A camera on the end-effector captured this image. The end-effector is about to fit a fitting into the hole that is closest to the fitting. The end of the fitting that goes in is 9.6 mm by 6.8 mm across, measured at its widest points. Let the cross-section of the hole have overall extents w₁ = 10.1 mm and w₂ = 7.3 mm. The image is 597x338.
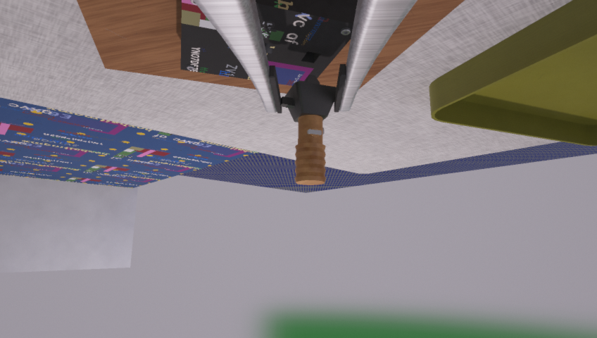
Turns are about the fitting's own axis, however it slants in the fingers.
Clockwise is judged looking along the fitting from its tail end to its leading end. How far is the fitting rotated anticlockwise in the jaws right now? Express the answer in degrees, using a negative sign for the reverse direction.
-20
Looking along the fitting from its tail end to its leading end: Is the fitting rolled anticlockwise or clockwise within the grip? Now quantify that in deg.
clockwise, 20 degrees
